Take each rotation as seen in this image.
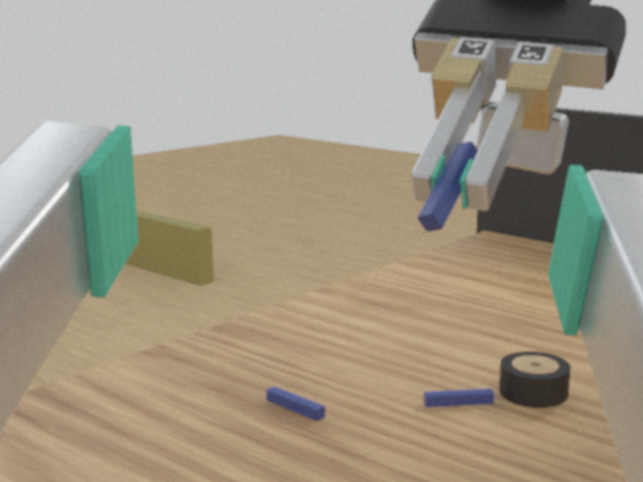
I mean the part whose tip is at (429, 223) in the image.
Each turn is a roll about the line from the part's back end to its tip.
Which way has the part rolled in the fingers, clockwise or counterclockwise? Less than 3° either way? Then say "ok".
Counterclockwise
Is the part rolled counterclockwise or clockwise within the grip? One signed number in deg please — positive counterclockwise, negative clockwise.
+26
